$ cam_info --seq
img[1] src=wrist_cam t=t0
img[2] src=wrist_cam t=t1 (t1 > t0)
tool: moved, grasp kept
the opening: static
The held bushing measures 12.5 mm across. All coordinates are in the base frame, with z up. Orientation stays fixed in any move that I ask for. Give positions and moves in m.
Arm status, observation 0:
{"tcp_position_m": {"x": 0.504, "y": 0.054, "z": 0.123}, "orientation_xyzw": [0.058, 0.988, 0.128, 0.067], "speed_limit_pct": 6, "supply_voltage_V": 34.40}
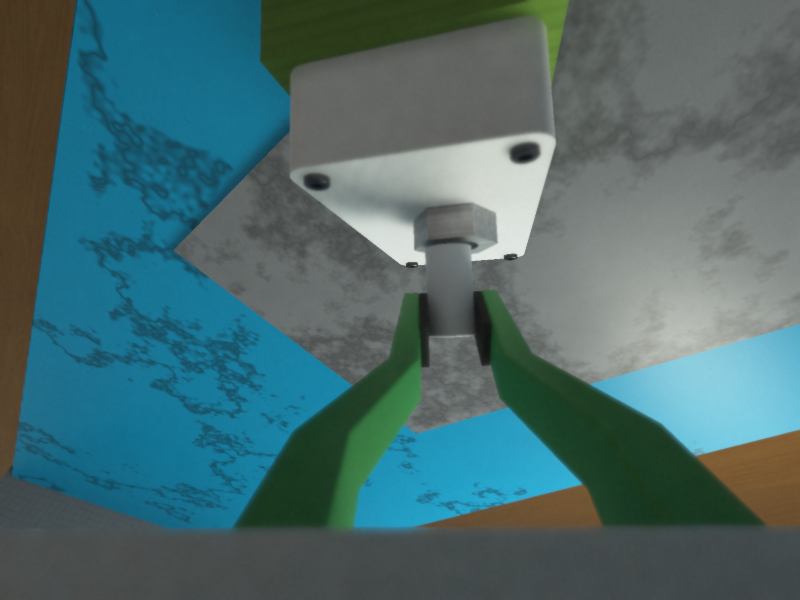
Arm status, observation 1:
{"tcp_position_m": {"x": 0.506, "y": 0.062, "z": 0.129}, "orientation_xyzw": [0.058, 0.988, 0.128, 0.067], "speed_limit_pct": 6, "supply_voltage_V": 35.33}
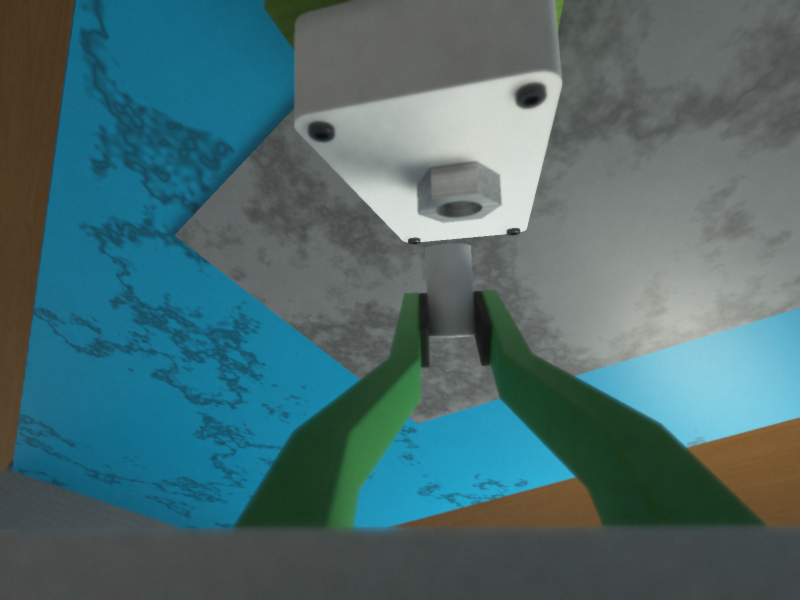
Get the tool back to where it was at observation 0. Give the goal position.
{"x": 0.504, "y": 0.054, "z": 0.123}
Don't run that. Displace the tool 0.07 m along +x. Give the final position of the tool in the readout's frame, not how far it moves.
{"x": 0.576, "y": 0.062, "z": 0.129}
